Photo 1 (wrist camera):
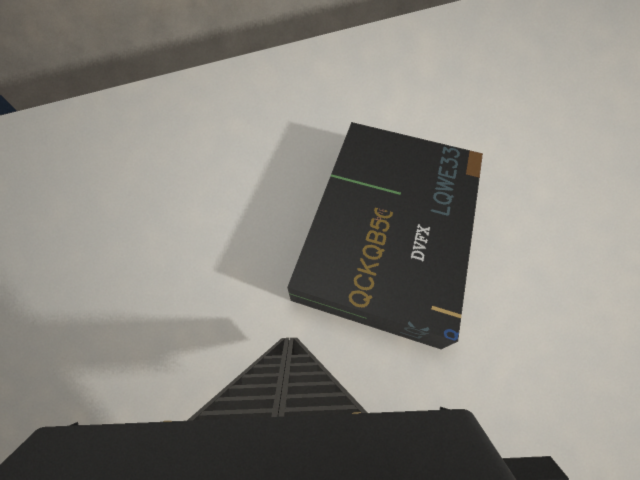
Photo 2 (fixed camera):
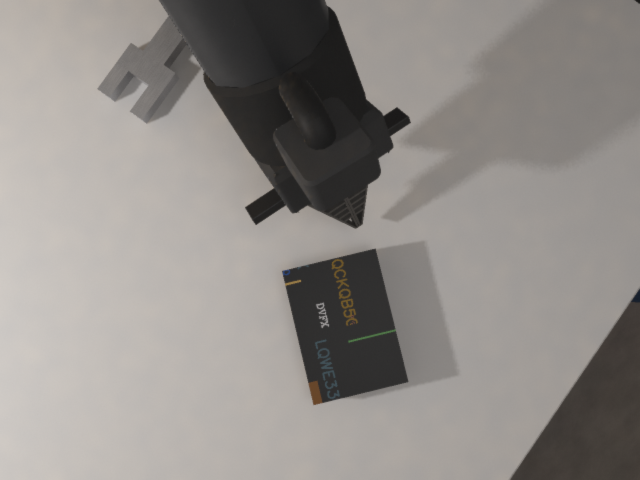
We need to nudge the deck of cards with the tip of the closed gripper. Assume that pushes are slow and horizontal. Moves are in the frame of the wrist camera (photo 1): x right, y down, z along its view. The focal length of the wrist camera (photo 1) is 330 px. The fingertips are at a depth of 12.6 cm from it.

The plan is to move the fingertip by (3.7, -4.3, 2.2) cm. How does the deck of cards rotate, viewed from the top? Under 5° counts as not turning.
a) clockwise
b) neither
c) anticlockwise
b
